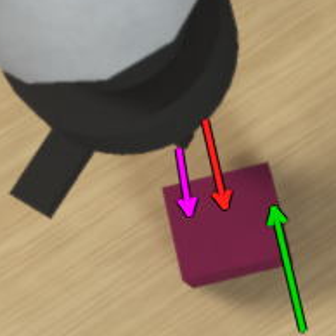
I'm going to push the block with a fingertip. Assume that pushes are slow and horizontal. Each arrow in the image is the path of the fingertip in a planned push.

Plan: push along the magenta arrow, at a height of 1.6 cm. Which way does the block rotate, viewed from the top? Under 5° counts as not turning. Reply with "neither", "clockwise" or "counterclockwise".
counterclockwise
